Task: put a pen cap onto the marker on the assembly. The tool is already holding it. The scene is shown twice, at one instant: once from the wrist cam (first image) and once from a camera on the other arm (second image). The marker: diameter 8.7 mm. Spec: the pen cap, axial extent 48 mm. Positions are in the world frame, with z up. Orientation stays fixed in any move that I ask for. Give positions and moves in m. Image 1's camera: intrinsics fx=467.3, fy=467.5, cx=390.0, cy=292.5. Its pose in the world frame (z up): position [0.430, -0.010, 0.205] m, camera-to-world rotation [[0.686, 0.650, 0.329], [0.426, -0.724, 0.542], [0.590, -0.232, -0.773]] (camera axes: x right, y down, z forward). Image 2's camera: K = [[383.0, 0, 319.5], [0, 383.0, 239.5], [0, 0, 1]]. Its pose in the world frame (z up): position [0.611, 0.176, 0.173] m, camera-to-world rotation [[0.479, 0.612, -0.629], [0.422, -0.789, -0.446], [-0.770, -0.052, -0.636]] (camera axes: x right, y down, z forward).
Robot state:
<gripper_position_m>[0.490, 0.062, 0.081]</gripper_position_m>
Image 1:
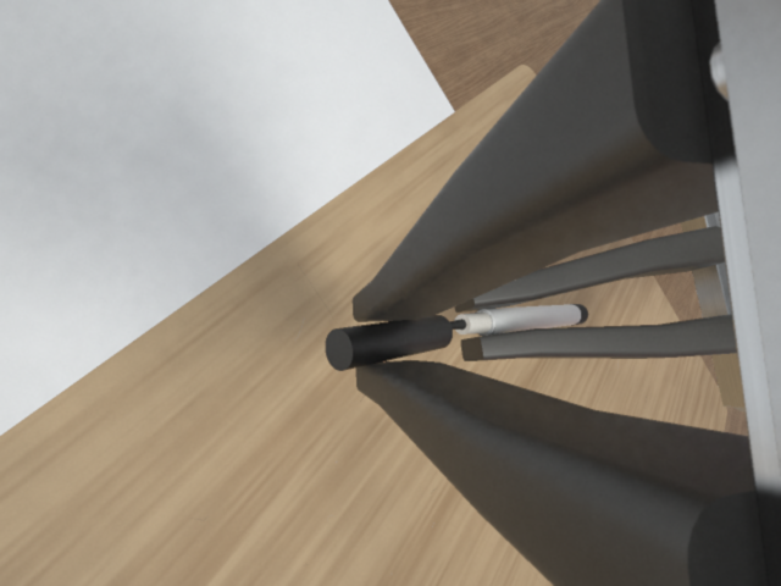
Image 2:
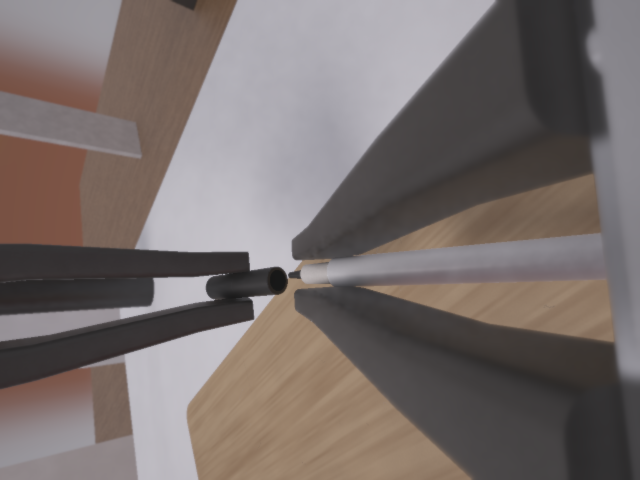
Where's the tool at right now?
[0.490, 0.062, 0.081]

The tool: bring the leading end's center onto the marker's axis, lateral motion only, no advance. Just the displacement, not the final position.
[-0.002, 0.001, -0.001]
